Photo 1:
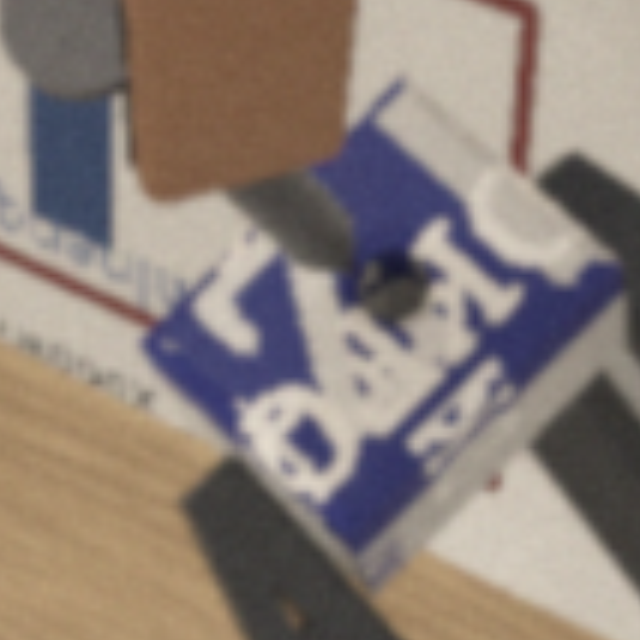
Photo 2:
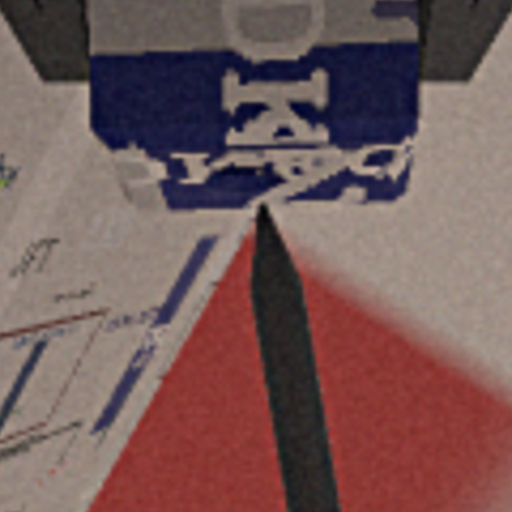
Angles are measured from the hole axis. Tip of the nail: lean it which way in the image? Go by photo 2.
Right

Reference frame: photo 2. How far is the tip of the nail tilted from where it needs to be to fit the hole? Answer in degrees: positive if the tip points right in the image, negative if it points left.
-8.5°

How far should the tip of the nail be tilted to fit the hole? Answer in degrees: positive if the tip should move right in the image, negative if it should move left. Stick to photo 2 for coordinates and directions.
+8.5°

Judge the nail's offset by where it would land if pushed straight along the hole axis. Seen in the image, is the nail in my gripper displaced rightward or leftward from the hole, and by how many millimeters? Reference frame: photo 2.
Rightward, 1 mm

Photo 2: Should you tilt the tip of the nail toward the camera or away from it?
away

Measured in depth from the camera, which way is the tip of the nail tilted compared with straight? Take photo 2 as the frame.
Toward the camera

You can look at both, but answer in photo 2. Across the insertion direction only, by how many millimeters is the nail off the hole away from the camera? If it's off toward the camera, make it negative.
+2 mm

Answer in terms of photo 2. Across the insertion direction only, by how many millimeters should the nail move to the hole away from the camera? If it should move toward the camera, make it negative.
-2 mm
